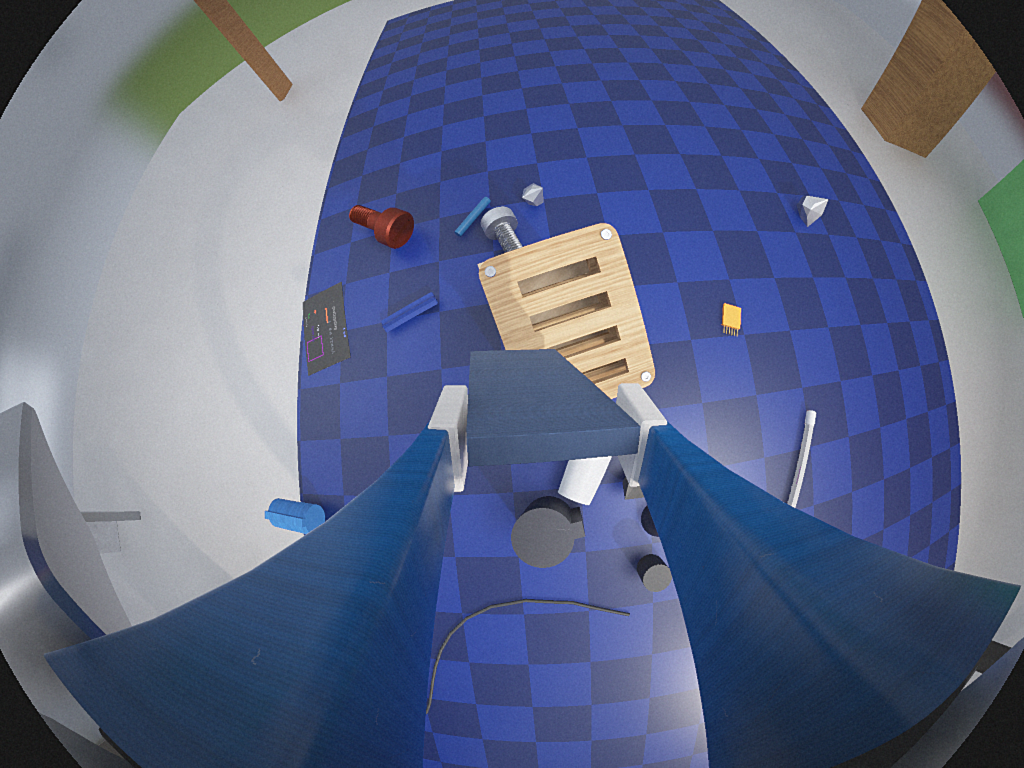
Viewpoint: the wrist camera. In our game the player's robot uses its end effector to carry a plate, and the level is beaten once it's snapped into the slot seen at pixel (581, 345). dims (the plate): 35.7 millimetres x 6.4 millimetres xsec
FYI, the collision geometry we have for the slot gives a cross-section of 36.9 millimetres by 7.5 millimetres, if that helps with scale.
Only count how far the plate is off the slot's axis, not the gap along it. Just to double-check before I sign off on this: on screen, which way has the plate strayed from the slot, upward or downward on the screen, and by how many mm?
Downward, 3.5 mm

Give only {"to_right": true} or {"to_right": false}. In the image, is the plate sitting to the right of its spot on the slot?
{"to_right": false}

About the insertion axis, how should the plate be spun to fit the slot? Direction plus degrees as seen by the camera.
CCW 18.8°

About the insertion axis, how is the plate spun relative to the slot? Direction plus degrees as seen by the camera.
CW 18.8°

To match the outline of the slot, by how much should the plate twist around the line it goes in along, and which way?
Anticlockwise, 18.8°.

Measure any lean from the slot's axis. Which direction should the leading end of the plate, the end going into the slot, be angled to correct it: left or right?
right
